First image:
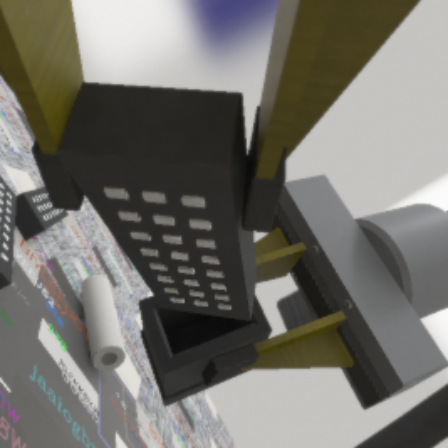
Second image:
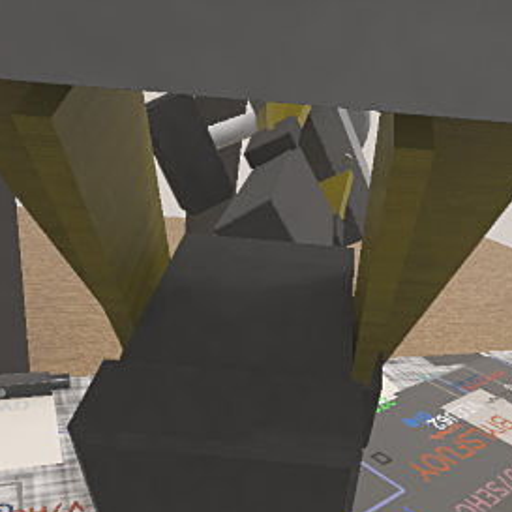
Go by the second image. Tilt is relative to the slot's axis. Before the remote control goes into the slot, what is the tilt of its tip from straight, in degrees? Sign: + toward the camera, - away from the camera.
+11°

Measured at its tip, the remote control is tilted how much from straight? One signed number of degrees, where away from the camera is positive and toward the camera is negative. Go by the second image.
-11°

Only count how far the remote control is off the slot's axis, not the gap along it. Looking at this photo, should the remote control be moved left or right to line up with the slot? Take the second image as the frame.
It should be moved right.
